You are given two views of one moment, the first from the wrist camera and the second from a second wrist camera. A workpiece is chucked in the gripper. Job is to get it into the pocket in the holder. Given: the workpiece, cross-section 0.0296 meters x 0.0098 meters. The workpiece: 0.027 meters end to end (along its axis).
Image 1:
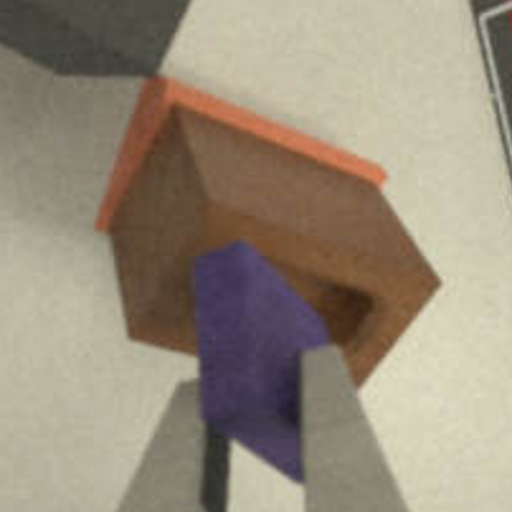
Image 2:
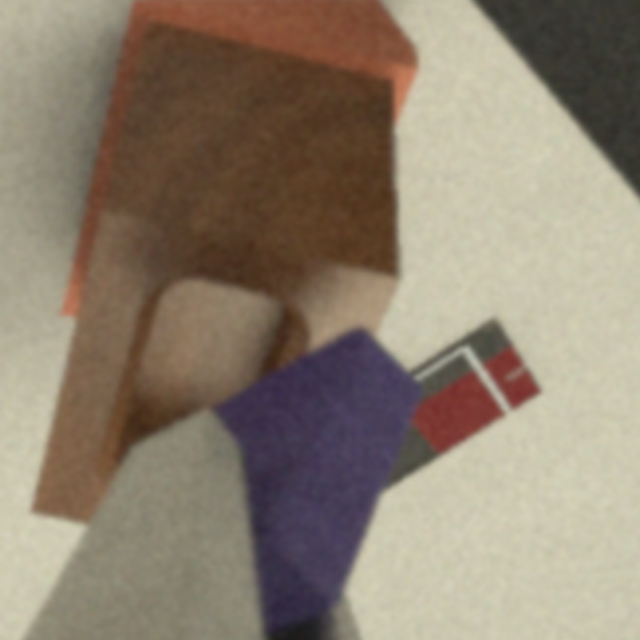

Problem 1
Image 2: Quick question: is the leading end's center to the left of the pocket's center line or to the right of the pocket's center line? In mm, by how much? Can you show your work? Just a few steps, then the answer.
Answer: Leading end at [295, 408], pocket at [198, 407]
Gap along the axis ≈ 9.6 mm
Pushed straight in, it lands at [298, 341]
Its miss has a component of 93.9 px to the right
Scale that way ≈ 8.96 px/mm
Offset = 93.9 / 8.96 = 10.5 mm
Final answer: right, 10.5 mm

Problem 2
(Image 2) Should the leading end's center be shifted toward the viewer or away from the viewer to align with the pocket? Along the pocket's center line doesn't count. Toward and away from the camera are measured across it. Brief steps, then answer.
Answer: Image 2: leading end at [295, 408], pocket at [198, 407]
Image 1: leading end at [262, 291], pocket at [290, 311]
Let g be the gap along the axis, d the offset away from image 2's camera, and s the offset to the right in image 2
s ≈ 10.5 mm
In image 2 it looks -1.2 mm out along the axis: 0.75 g + 0.66 d - 0.03 s = -1.2
In image 1 it looks -3.0 mm across the axis (right is positive): 0.79 d + 0.62 s = -3.0
Solving: g = 9.4 mm, d = -12.0 mm
Final answer: away

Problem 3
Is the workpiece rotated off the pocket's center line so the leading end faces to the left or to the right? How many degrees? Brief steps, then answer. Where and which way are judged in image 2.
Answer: Leading end at [295, 408]
10 mm back along its center line: [261, 475]
If it were straight, that would be at [291, 485]
The difference has a component of 30.5 px to the left
At about 10.31 px/mm, that's 30.5 / 10.31 = 3.0 mm
Its tail end leans asin(3.0 / 10) = 17° that way, so its leading end points to the right
Final answer: right, 17°

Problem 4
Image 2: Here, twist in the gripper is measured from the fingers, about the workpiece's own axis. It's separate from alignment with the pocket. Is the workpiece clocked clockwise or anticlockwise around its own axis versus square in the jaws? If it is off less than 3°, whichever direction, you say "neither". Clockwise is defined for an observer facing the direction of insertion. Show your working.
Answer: Across its leading end, its midline runs from [267, 379] to [322, 435]
Square in the fingers, that would run from [274, 377] to [315, 438]
So it's rolled about 13° anticlockwise
Final answer: anticlockwise

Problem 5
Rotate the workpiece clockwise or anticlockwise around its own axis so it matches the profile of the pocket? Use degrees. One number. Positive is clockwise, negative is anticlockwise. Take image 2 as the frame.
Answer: -28

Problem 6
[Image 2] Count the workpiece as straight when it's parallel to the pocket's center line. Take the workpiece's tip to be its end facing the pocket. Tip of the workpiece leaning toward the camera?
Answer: No

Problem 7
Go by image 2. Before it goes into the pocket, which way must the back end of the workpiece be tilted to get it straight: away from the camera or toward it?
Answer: The back end must be tilted 3° away from the camera.
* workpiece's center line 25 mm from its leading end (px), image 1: [277, 431]
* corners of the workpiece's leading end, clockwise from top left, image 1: [195, 258], [242, 238], [321, 321], [279, 336]
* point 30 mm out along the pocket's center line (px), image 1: [342, 433]
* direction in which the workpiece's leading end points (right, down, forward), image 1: [-0.07, -0.78, 0.63]
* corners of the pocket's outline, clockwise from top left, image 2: [165, 286], [301, 317], [226, 511], [107, 486]
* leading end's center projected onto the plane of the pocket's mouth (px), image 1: [248, 257]

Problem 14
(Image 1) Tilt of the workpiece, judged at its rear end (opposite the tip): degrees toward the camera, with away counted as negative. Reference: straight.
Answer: -12°

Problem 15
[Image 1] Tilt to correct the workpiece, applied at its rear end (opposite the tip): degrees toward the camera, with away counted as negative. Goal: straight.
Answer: 12°
